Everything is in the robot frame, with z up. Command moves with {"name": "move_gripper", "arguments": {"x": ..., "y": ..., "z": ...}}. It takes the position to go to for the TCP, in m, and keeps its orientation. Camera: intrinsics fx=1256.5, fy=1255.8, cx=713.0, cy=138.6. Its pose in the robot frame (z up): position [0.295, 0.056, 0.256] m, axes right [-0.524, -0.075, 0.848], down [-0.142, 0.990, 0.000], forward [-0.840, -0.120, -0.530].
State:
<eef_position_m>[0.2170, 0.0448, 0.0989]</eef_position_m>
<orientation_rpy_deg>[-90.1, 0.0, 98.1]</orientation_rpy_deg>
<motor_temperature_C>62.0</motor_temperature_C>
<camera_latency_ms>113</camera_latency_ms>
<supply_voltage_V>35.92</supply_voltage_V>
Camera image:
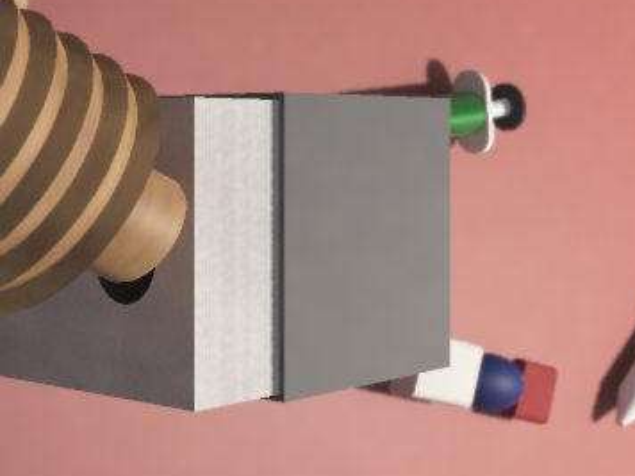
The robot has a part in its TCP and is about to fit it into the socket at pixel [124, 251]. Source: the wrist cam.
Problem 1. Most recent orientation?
[-90.1, 0.0, 98.1]

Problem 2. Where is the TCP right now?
[0.2170, 0.0448, 0.0989]

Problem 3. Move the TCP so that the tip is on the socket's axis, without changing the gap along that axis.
{"name": "move_gripper", "arguments": {"x": 0.2164, "y": 0.0490, "z": 0.0807}}
